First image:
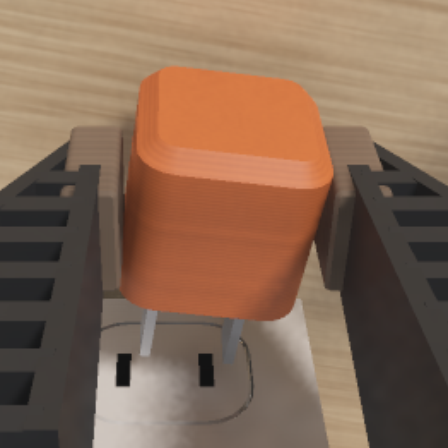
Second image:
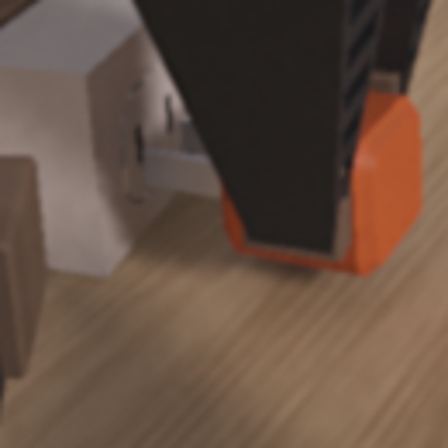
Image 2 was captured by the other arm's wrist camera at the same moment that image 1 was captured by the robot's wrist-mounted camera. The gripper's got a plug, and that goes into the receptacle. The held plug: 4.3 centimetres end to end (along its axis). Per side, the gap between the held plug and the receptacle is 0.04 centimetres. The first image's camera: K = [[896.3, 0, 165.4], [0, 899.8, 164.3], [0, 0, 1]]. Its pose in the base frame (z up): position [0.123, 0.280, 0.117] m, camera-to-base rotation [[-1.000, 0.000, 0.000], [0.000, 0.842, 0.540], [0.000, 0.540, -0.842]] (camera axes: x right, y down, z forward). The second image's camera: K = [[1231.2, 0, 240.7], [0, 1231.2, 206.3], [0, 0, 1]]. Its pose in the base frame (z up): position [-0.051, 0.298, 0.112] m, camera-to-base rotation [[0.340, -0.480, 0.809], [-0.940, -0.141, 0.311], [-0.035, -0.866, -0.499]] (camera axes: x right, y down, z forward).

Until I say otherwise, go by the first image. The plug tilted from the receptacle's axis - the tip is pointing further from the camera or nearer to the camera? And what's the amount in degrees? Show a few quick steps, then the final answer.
If it were straight, the plug would be seen about 46° from end-on
It's seen about 44° from end-on
Its back end leans 46 - 44 = 2° nearer to the camera, so its tip points further from the camera
=> 2° further

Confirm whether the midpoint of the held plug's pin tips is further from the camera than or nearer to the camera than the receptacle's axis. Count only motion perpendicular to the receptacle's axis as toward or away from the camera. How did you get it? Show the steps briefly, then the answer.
The first image: tip at (185, 346), receptacle at (164, 370)
The second image: tip at (164, 149), receptacle at (154, 128)
Let g be the gap along the axis, d the offset away from the first image's camera, and s the offset to the right in the first image
s ≈ 3.2 mm
In the first image it looks 3.6 mm out along the axis: 0.7 g + 0.71 d - 0.01 s = 3.6
In the second image it looks 3.4 mm across the axis (down is positive): 0.89 d + 0.46 s = 3.4
Solving: g = 3.0 mm, d = 2.2 mm
=> Further

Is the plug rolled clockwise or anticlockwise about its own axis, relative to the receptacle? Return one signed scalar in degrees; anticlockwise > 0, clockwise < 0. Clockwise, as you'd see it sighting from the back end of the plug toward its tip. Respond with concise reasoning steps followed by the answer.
Across its tip, its midline runs from (139, 341) to (231, 350)
Matched to the receptacle, that would run from (139, 341) to (231, 350)
So it's rolled about 0°
=> 0

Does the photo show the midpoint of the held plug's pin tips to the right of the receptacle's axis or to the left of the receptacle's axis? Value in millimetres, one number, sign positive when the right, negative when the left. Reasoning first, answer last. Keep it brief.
Tip at (185, 346), receptacle at (164, 370)
Gap along the axis ≈ 2.9 mm
Pushed straight in, it lands at (185, 359)
Its miss has a component of 20.6 px to the right
Scale that way ≈ 6.47 px/mm
Offset = 20.6 / 6.47 = 3.2 mm
=> 3.2

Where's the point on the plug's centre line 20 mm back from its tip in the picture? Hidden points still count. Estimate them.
(206, 248)

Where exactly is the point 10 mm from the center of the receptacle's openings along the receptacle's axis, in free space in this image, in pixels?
(164, 321)

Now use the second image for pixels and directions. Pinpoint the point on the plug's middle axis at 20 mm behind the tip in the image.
(268, 166)

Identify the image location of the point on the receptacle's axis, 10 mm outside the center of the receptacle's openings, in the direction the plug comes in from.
(208, 135)

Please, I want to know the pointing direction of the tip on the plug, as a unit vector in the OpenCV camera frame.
[-0.88, -0.16, 0.44]

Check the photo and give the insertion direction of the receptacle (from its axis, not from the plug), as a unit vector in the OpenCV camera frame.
[-0.94, -0.14, 0.31]

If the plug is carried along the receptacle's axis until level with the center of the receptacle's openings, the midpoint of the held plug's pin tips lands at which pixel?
(148, 147)

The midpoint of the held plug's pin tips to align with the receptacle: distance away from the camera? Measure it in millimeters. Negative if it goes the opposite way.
1.8

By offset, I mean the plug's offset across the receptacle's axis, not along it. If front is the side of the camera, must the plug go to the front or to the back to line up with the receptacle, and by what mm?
To the back, 1.8 mm.

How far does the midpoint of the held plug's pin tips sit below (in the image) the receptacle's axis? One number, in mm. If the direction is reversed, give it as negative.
3.4

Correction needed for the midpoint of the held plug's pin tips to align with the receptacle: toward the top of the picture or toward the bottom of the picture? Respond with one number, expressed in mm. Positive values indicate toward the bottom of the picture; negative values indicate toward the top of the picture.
-3.4
